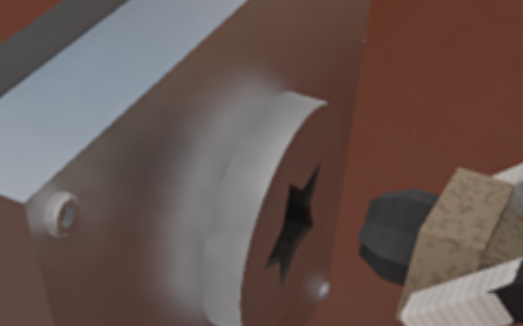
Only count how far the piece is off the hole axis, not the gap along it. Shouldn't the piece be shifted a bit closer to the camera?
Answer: Yes

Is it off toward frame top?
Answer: Yes

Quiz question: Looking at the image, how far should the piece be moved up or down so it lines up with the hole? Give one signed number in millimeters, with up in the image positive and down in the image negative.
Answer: -6 mm
